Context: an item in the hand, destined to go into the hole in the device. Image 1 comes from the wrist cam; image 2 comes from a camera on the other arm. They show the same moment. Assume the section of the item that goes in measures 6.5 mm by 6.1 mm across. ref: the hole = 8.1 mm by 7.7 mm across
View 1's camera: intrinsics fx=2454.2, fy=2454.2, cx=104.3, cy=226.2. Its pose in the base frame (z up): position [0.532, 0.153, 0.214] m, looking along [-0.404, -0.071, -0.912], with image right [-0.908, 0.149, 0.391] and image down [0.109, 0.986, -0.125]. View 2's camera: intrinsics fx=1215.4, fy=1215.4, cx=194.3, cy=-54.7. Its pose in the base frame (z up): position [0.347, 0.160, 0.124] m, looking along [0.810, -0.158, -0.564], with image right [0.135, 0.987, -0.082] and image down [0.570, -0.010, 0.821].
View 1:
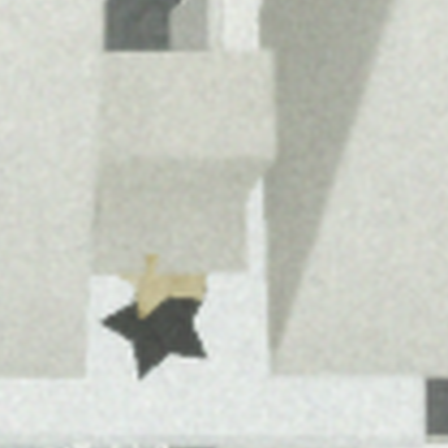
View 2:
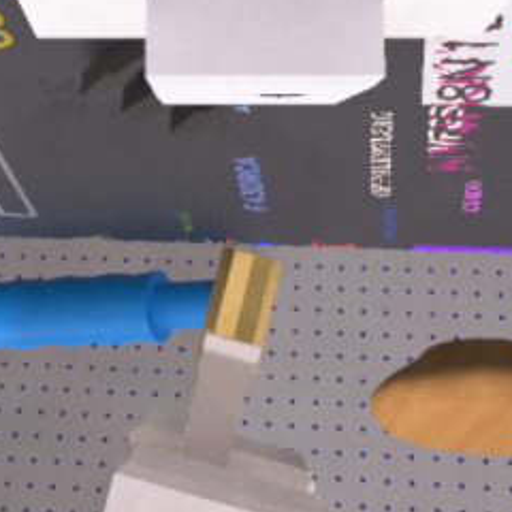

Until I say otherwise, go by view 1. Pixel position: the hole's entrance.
(159, 322)
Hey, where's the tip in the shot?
(157, 269)
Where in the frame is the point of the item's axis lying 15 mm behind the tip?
(167, 191)
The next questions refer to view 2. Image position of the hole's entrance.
(281, 95)
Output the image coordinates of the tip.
(253, 253)
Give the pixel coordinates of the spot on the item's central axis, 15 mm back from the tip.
(217, 400)
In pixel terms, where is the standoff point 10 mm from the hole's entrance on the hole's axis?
(282, 191)
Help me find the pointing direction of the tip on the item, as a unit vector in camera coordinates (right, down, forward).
[0.26, -0.94, 0.21]
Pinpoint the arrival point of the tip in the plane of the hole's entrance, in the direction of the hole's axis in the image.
(252, 95)
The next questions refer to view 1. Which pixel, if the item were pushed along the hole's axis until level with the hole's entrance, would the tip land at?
(156, 277)
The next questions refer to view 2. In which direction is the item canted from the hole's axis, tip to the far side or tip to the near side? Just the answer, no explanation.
far side
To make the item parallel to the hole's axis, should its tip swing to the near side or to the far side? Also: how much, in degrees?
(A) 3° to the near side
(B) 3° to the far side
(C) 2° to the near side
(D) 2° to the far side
A
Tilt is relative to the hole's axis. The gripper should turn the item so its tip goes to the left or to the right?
So the tip goes to the left.
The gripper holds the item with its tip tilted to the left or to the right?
The tip is tilted to the right.
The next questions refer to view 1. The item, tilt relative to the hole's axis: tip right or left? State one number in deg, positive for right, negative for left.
-2
